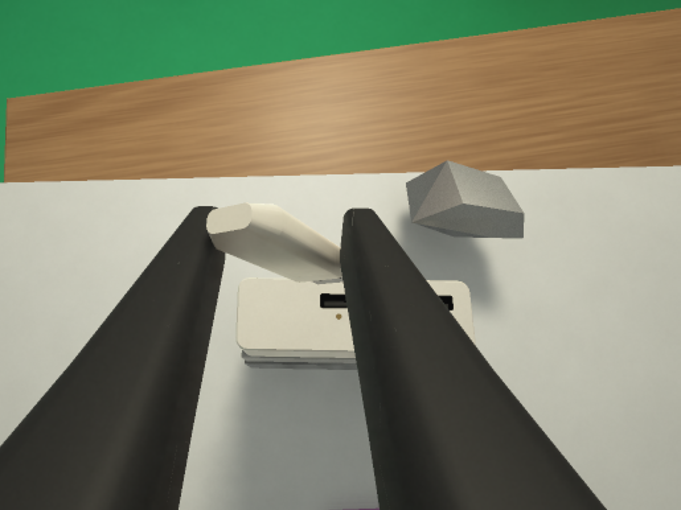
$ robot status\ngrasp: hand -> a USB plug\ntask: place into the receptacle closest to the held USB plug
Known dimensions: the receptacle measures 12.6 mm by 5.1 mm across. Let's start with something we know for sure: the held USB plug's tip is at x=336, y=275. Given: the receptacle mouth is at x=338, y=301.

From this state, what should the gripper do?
Swing the USB plug's rear end 29 degrees to the right, pivoting on its tip. Move the USB plug 0.0042 m to the right and 0.0019 m toward the bottom of the picture. Then push it straight in.
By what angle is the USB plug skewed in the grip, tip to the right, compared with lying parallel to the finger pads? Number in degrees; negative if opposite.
29
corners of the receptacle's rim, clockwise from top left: x=320, y=293, x=356, y=294, x=356, y=308, x=320, y=308
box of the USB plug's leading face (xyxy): [317, 265, 356, 284]
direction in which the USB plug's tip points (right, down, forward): [0.50, 0.27, 0.82]
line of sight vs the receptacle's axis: 12 degrees
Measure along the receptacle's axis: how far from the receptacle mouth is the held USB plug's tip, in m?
Can't tell exactly from nearly end-on: about 0.0280 to 0.0450 m. A side view would help.
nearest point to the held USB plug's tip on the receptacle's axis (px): x=351, y=281
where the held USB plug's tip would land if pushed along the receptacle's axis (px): x=326, y=295
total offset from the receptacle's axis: 0.0046 m
